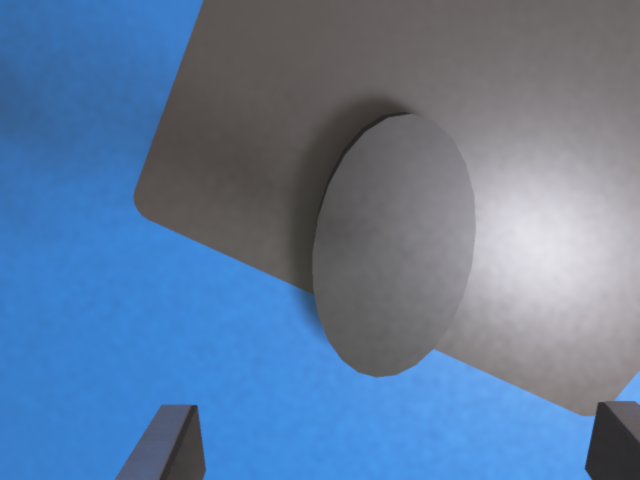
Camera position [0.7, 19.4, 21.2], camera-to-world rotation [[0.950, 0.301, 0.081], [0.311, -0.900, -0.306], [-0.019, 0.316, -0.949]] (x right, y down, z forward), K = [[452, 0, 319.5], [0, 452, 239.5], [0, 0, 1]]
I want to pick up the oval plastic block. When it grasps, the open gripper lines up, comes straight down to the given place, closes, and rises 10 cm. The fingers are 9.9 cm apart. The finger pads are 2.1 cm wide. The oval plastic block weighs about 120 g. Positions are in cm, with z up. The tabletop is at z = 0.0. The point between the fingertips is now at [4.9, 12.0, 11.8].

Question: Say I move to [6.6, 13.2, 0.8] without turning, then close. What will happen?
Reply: It's held firmly, and lifts cleanly.

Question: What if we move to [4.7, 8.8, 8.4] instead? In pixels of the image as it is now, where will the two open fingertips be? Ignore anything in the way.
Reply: [201, 435] and [485, 433]
